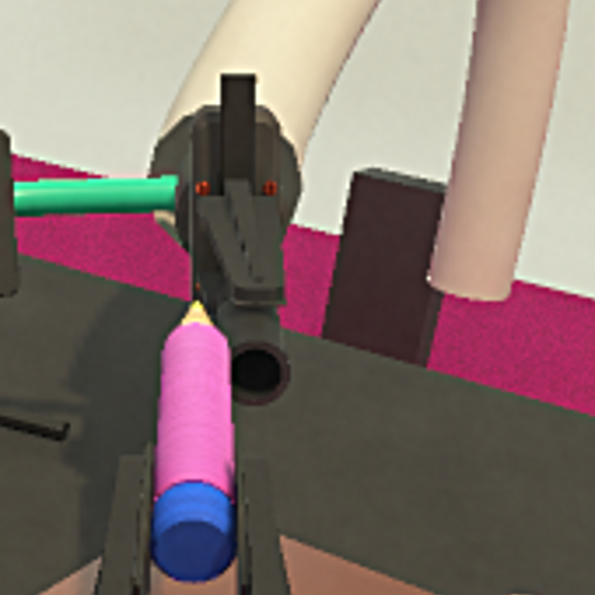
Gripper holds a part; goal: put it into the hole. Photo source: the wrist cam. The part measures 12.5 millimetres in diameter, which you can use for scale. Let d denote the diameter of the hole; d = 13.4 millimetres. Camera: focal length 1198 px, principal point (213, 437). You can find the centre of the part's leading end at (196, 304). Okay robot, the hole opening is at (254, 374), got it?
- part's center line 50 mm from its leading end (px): (195, 411)
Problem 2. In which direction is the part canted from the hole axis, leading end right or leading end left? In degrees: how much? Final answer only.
right, 1°
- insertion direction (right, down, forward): [-0.03, -0.46, 0.89]
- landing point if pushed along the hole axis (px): (194, 258)
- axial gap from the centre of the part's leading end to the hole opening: 29 mm
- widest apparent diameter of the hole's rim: 55 px
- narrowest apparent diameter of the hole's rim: 50 px
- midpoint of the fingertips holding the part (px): (194, 480)
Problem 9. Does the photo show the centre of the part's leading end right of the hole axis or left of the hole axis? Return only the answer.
left
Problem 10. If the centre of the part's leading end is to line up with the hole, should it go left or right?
right
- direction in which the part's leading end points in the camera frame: [-0.01, -0.47, 0.88]
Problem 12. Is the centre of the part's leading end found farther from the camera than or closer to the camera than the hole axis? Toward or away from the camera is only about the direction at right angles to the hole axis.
closer
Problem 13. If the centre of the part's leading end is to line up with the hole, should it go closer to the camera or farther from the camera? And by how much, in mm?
farther, 31 mm
